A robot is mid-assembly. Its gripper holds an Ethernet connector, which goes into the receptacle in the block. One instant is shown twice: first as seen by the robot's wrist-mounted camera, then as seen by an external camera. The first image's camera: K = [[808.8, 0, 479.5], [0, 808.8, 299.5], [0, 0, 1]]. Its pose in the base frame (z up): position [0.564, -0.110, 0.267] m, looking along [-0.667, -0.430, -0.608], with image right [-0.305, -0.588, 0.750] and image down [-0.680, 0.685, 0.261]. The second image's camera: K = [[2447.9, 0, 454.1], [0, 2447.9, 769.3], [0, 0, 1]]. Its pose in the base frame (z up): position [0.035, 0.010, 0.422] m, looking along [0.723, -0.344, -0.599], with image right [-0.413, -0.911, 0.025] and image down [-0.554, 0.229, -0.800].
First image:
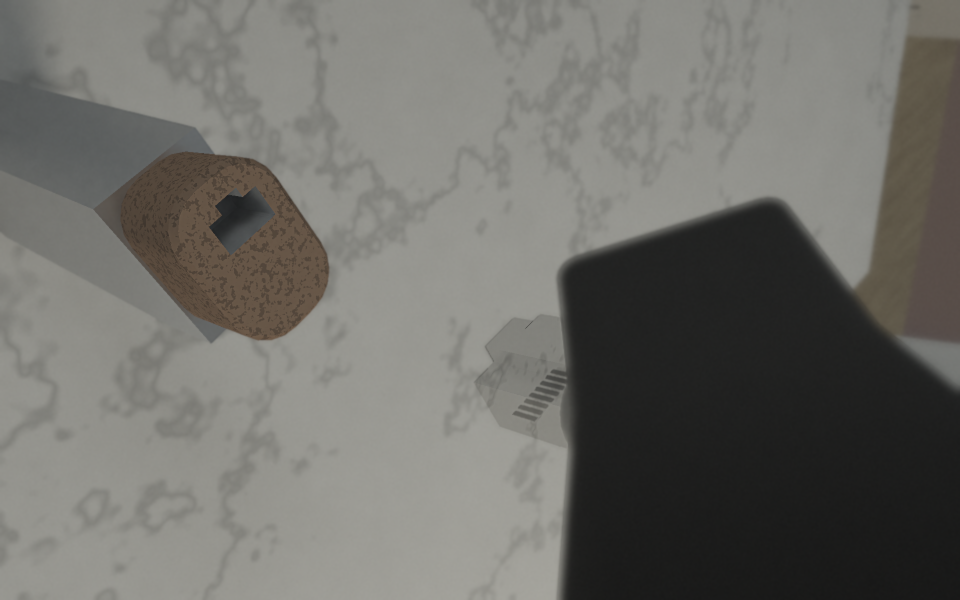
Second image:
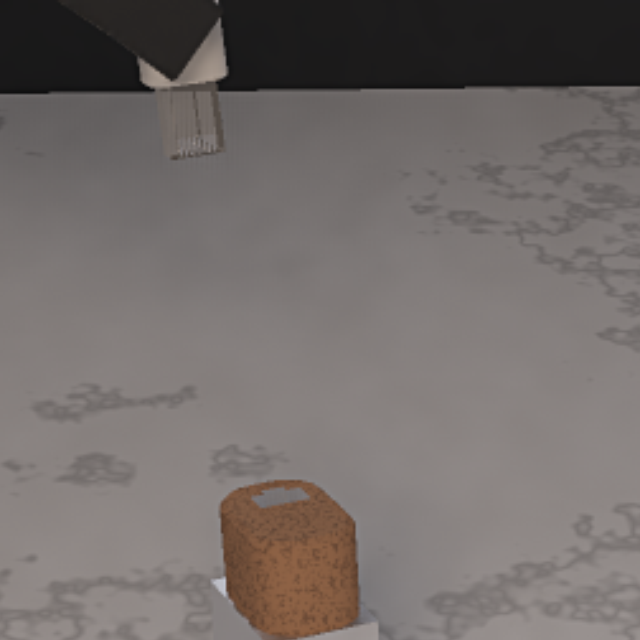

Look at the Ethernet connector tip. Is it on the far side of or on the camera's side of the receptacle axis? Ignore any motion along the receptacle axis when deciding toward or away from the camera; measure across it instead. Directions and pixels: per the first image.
camera's side

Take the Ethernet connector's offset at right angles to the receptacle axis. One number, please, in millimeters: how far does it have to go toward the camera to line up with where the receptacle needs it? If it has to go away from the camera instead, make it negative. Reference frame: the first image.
-8.0 mm

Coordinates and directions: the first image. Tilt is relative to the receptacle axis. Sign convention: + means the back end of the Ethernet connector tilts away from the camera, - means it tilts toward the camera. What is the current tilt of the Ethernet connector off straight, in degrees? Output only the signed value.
-6.2

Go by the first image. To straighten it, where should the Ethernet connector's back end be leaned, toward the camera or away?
It should be leaned away from the camera.

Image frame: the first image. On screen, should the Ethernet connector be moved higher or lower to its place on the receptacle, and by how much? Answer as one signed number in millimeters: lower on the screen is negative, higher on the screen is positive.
+10.7 mm

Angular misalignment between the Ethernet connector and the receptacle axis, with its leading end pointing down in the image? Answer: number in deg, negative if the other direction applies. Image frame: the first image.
2.9

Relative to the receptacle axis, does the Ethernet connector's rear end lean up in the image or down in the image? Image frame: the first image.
up

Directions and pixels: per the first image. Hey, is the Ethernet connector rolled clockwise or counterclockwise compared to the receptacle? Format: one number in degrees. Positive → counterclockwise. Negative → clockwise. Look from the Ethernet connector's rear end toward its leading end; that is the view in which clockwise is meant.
-4.9

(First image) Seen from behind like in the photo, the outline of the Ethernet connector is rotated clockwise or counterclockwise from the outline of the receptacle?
clockwise
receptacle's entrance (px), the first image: (243, 220)
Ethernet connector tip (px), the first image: (518, 369)
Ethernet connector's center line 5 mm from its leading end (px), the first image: (550, 376)
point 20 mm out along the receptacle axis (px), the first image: (302, 232)
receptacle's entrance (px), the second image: (280, 497)
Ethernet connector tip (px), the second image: (195, 154)
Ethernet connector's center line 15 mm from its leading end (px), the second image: (184, 80)
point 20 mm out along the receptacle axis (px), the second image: (275, 414)
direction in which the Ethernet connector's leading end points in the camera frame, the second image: [0.10, 0.91, 0.41]
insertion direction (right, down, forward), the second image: [0.03, 0.87, 0.50]
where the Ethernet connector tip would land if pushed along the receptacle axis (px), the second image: (224, 508)
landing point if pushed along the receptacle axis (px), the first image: (189, 267)
